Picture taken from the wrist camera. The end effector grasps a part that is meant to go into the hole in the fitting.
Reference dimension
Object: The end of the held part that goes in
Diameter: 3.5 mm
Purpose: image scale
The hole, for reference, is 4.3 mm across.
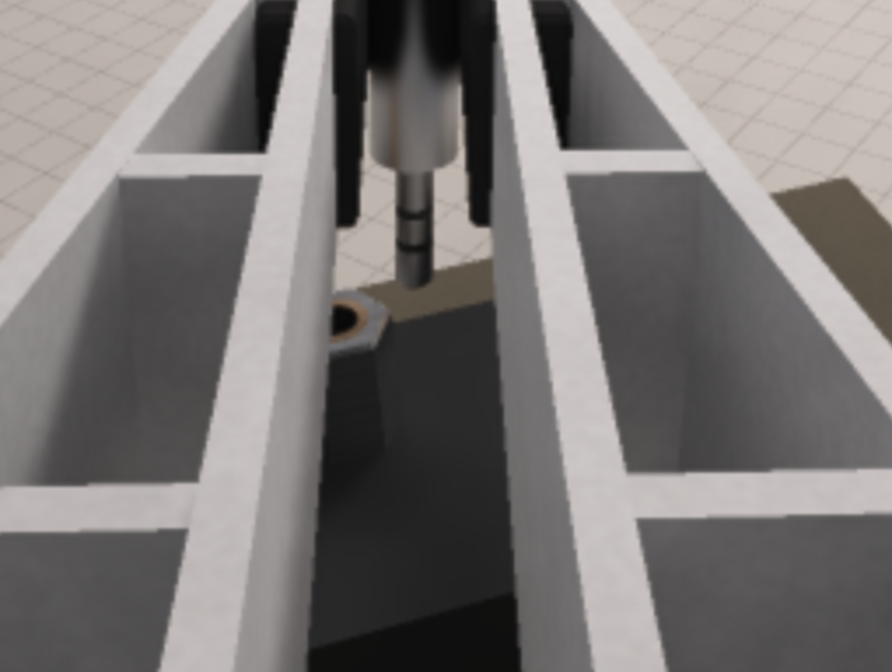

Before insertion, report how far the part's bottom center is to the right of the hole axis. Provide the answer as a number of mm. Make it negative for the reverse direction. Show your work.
Bottom at (414,281), hole at (334,320)
Gap along the axis ≈ 0.3 mm
Pushed straight in, it lands at (414,283)
Its miss has a component of 83.4 px to the right
Scale that way ≈ 10.99 px/mm
Offset = 83.4 / 10.99 = 7.6 mm
Answer: 7.6

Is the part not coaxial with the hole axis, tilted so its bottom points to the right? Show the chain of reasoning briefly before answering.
Bottom at (414,281)
20 mm back along its center line: (414,90)
If it were straight, that would be at (394,96)
The difference has a component of 20.2 px to the right
At about 11.47 px/mm, that's 20.2 / 11.47 = 1.8 mm
Its upper end leans asin(1.8 / 20) = 5° that way, so its bottom points to the left
Answer: no

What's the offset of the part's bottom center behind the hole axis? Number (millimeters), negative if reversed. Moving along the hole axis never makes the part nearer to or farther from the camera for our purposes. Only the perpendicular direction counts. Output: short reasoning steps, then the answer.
Bottom at (414,281), hole at (334,320)
Gap along the axis ≈ 0.3 mm
Pushed straight in, it lands at (414,283)
Its miss has a component of 25.3 px away from the viewer
Scale that way ≈ 6.89 px/mm
Offset = 25.3 / 6.89 = 3.7 mm
Answer: 3.7
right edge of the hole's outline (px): (358,317)
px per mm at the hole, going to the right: 11.2
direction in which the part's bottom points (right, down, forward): [-0.02, 0.92, 0.39]
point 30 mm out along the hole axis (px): (295,28)
